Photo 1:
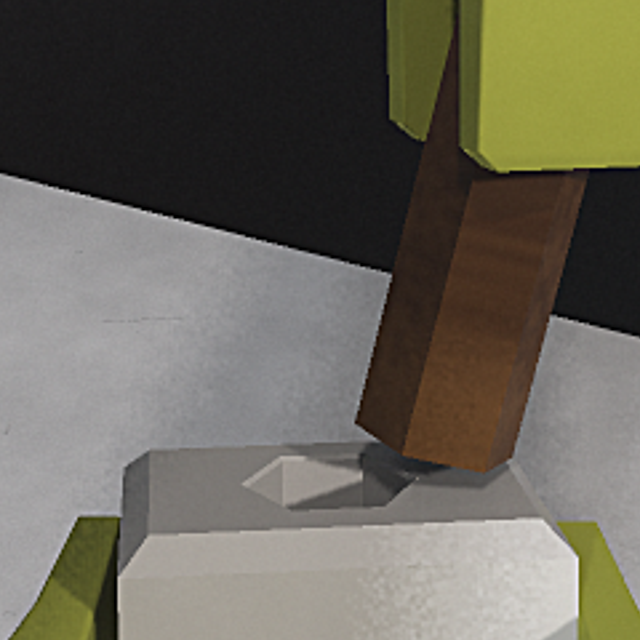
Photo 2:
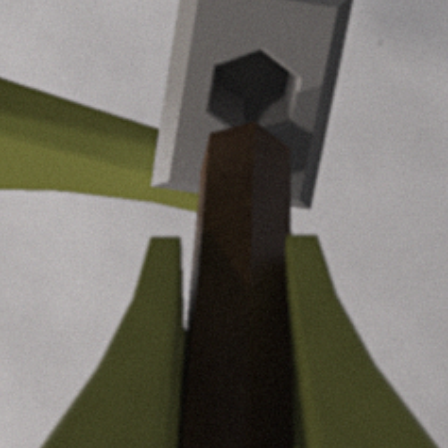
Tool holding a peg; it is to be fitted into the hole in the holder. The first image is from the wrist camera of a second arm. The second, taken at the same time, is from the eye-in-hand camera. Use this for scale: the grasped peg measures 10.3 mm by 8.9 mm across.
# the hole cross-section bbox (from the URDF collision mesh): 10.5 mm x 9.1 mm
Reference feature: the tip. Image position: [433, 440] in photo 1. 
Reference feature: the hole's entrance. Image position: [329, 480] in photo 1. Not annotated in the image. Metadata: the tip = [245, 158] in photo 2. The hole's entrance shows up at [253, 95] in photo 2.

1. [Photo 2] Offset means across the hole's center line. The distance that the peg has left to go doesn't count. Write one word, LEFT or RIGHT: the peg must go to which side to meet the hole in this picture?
RIGHT
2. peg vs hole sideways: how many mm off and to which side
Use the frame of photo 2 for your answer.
1.4 mm, left
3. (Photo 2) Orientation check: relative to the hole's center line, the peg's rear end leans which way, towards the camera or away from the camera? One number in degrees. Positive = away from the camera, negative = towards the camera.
+14
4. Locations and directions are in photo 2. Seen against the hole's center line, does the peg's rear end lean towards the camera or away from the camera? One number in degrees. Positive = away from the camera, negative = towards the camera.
+14
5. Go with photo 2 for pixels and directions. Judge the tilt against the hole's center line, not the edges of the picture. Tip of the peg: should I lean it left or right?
Left.
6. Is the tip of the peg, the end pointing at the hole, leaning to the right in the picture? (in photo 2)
Yes
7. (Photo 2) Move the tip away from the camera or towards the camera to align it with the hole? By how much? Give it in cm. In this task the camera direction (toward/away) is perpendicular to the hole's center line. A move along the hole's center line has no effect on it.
towards, 0.65 cm
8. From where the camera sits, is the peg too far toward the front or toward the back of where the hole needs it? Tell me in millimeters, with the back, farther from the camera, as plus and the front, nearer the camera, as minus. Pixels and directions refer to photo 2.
+6.5 mm
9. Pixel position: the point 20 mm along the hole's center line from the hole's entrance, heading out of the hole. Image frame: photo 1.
[326, 166]
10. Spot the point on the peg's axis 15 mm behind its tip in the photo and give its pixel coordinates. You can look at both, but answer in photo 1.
[493, 212]
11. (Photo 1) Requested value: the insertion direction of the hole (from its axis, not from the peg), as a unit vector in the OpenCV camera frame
[0.01, 0.99, 0.17]
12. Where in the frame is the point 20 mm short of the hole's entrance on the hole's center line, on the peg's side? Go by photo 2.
[259, 169]
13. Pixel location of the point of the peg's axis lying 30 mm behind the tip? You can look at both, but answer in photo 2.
[236, 367]
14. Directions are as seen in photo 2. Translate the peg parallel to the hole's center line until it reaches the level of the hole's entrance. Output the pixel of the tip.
[244, 150]
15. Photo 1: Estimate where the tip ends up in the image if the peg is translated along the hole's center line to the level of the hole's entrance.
[433, 475]
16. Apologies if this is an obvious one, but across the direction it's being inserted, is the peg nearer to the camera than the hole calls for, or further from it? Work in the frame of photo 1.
further
